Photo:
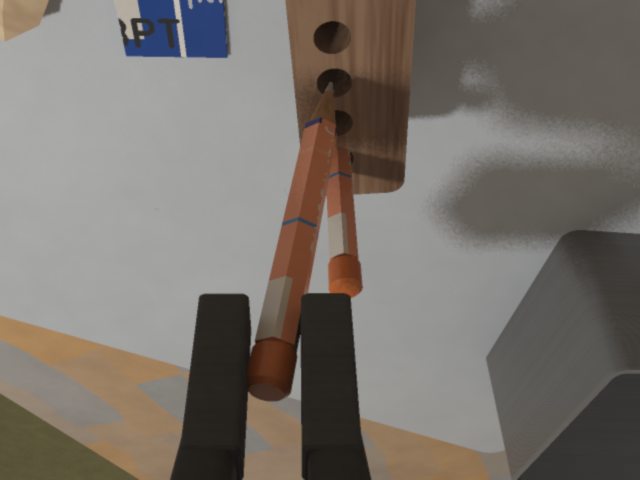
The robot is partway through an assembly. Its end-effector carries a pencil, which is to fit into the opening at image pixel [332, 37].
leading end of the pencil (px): [331, 83]
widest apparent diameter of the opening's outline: 38 px
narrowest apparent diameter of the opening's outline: 33 px
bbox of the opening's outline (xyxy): [313, 21, 351, 54]
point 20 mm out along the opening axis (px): [335, 90]
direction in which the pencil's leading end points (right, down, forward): [0.15, -0.75, 0.64]
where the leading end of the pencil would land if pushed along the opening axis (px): [331, 82]
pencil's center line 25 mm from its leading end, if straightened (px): [335, 150]

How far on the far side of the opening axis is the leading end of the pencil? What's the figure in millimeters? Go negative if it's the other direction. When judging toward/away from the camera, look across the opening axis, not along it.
12.9

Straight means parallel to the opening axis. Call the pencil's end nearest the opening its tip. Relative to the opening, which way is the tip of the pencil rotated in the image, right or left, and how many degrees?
Right, 9 degrees

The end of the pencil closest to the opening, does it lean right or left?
It leans right.

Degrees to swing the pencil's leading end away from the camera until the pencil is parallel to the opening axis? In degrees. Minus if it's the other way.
-1
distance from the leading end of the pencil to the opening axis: 12.9 mm
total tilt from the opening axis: 9 degrees
